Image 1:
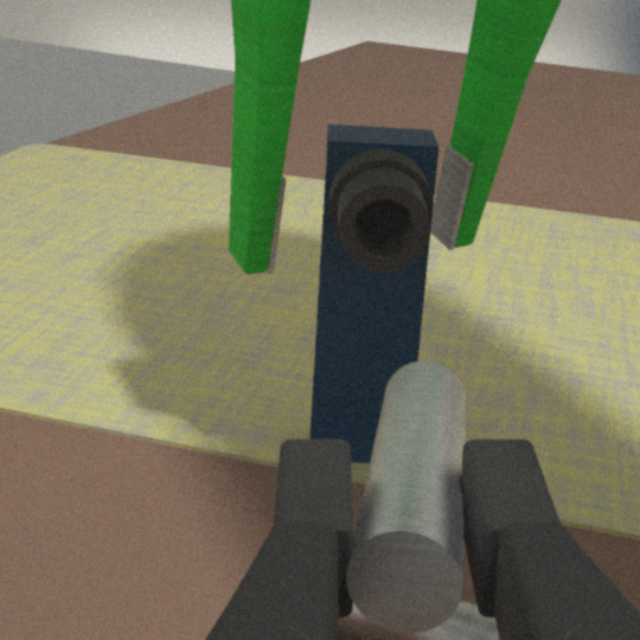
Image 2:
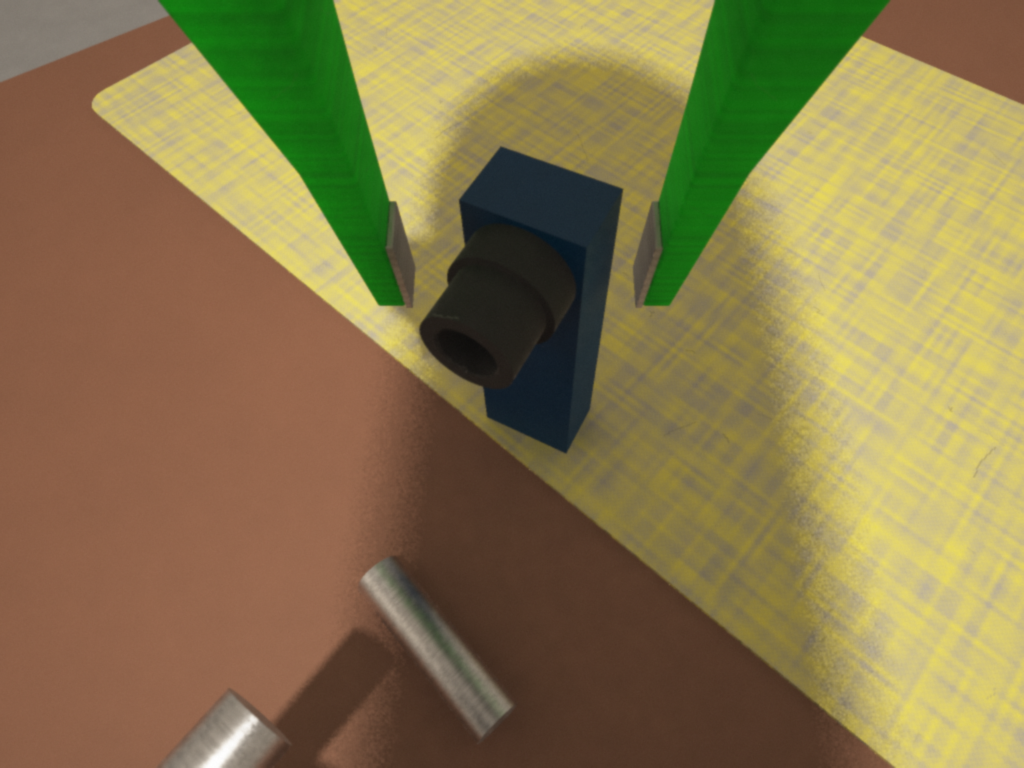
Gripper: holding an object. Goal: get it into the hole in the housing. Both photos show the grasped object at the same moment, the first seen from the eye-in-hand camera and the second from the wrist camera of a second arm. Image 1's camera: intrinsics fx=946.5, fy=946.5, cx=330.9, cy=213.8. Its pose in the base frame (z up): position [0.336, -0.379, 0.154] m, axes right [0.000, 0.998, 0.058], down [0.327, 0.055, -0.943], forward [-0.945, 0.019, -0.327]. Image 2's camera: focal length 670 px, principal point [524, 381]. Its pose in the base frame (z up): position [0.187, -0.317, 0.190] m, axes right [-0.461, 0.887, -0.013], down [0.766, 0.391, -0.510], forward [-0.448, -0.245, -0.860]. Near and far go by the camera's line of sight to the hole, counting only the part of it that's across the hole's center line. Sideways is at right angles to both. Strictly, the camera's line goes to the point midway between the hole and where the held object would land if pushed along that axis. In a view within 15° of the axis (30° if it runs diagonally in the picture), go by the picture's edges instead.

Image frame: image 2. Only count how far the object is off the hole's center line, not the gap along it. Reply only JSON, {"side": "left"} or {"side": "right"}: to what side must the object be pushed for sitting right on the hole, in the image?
{"side": "left"}
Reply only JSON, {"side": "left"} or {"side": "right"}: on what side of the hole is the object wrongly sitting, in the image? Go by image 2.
{"side": "right"}
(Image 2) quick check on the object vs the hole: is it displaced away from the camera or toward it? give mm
away from the camera, 3 mm
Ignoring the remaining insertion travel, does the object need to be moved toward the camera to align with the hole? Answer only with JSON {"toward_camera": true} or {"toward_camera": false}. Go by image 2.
{"toward_camera": true}
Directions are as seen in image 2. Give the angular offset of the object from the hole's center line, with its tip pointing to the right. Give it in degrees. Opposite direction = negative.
10
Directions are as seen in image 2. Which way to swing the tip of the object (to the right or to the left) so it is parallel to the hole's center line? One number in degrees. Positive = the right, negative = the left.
-10
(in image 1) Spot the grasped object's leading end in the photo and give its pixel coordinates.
[425, 398]
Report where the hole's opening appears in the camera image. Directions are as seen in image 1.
[384, 228]
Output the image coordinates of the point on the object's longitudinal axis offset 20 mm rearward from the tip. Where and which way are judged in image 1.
[418, 457]
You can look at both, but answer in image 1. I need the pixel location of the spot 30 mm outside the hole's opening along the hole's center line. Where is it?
[392, 279]
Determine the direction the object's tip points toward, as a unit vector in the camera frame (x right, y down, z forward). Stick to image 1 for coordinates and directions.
[0.14, -0.23, 0.96]
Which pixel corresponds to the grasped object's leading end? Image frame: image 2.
[260, 716]
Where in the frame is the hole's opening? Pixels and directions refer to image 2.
[465, 354]
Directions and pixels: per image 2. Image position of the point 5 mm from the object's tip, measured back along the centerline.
[234, 745]
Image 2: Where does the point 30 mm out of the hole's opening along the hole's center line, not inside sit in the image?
[381, 481]
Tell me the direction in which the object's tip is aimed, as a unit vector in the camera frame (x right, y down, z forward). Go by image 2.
[0.59, -0.65, 0.48]
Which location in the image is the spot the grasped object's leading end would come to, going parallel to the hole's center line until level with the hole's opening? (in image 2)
[481, 371]
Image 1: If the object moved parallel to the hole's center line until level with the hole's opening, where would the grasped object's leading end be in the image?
[397, 245]
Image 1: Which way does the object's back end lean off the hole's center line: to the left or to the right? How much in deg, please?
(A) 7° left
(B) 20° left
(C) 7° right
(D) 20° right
A
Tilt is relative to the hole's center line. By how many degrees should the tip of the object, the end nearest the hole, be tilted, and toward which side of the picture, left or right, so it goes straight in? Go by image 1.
7° to the left
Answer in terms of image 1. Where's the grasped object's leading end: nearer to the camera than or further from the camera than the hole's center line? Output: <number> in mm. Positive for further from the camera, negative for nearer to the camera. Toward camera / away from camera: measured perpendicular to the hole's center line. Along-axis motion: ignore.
5
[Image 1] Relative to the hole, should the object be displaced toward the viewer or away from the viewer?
Toward the viewer
